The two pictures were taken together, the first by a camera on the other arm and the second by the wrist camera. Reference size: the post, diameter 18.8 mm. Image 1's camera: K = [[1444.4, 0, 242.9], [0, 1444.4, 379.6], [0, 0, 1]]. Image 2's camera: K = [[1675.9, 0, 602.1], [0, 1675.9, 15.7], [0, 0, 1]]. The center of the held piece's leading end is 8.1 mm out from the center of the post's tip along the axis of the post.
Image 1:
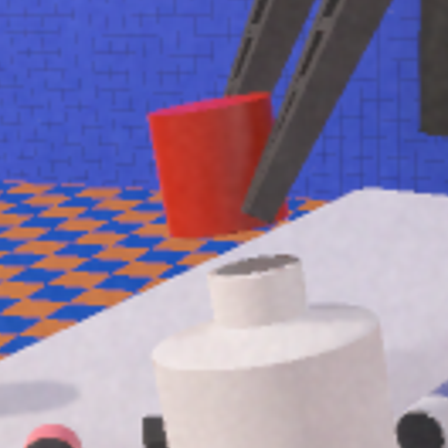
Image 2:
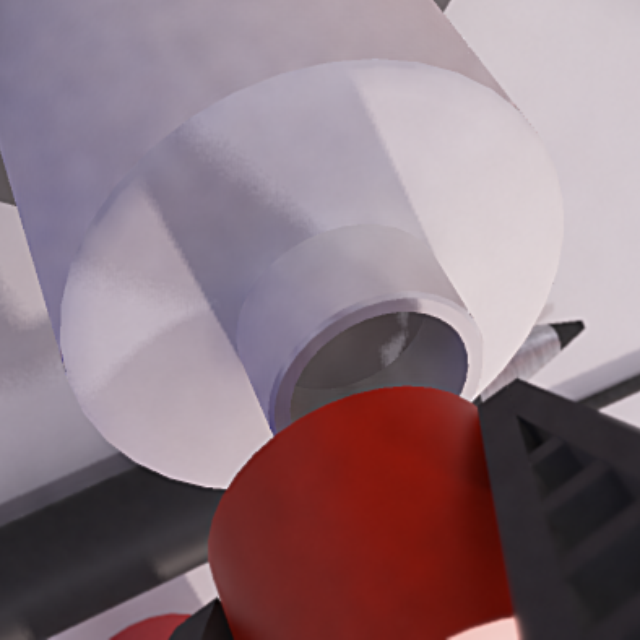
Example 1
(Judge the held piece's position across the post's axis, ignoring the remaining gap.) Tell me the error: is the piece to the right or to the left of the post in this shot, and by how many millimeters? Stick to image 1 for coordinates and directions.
To the left, 3.5 millimeters

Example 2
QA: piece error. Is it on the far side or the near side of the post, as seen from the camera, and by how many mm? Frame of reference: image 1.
Far side, 5.1 mm
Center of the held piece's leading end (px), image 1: (229, 224)
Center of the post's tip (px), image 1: (253, 266)
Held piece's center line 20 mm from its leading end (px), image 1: (212, 124)
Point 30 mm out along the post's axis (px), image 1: (228, 113)
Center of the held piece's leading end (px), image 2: (360, 508)
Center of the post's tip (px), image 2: (381, 388)
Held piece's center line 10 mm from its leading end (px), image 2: (404, 601)
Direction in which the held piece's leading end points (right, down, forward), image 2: [-0.43, -0.46, 0.78]
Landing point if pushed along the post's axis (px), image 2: (329, 441)
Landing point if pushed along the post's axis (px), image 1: (235, 264)

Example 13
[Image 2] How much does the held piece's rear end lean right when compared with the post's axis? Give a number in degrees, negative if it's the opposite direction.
0.0
